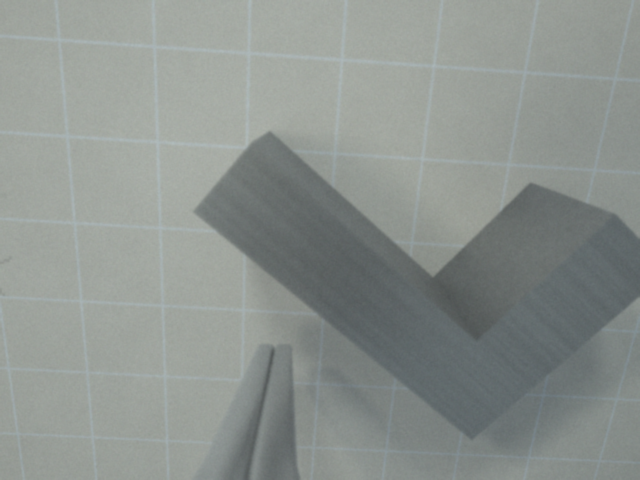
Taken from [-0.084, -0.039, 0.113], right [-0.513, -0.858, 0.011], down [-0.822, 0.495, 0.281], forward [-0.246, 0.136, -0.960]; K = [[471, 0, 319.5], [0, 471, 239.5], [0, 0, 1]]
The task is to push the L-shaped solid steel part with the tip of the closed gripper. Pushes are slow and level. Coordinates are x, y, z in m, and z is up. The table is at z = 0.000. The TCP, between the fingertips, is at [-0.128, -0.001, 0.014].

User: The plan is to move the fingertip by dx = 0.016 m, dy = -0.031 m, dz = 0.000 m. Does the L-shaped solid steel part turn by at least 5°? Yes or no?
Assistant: Yes

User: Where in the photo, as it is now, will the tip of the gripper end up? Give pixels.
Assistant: [356, 235]

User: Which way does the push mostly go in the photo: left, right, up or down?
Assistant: up

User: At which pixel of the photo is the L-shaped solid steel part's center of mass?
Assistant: [416, 274]
